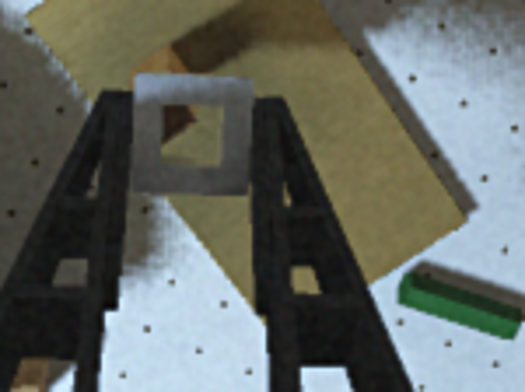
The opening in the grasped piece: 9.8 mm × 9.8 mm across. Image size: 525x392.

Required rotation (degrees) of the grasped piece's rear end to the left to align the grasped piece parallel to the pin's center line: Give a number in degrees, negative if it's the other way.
+1
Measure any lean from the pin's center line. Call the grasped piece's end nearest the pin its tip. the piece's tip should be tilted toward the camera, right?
yes
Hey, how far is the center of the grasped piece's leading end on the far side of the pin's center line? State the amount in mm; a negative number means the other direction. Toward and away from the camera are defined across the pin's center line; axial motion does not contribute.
+1.5
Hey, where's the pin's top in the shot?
[162, 117]
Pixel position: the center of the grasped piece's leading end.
[189, 128]
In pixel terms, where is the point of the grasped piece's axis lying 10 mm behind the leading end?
[191, 134]
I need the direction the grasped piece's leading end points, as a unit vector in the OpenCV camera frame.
[-0.06, -0.04, 1.00]
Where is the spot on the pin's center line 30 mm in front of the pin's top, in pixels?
[161, 178]
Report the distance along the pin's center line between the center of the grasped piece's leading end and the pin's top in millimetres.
2.2 mm
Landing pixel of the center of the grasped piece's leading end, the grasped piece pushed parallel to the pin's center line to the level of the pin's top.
[189, 124]
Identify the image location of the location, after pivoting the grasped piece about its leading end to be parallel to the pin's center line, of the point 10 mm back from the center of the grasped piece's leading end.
[191, 147]
